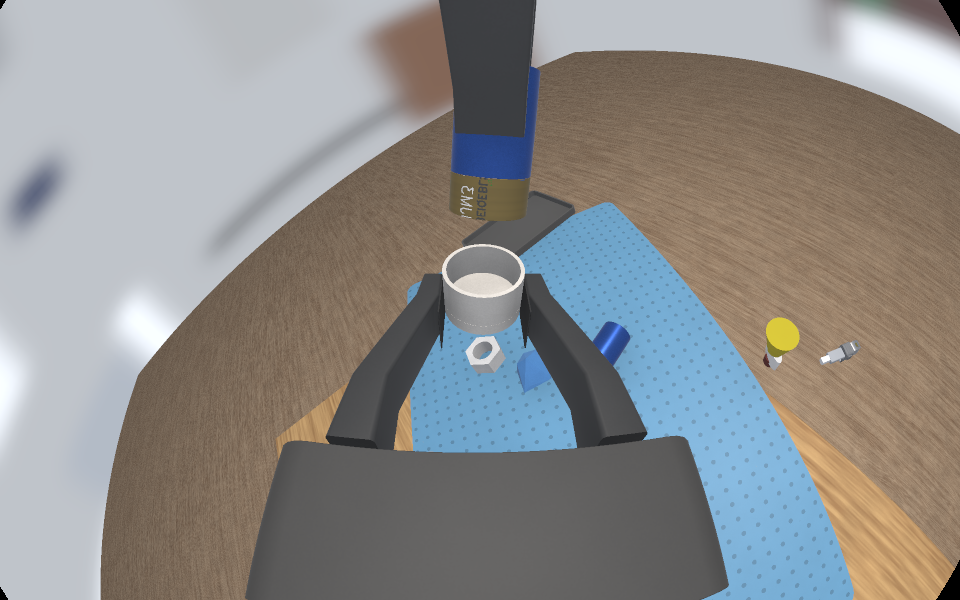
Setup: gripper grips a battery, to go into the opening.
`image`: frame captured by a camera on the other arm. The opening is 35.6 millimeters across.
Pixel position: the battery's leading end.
[487, 210]
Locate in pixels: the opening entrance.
[483, 268]
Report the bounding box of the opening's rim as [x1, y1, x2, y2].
[446, 246, 520, 294]
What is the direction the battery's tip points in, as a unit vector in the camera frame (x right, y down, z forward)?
[-0.06, 0.87, 0.48]
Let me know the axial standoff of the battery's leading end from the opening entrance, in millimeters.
30.3 mm
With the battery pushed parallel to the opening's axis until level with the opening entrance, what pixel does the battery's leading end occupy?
[485, 265]
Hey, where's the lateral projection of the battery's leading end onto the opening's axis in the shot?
[485, 213]
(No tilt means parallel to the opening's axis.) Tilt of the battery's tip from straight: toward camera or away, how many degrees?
Toward, 16°
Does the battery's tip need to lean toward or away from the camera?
It needs to lean away from the camera.
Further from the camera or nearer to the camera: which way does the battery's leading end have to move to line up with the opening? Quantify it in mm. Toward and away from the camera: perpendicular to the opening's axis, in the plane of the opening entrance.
Nearer, 2.4 mm
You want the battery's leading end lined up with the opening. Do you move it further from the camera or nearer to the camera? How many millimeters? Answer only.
Nearer, 2.4 mm
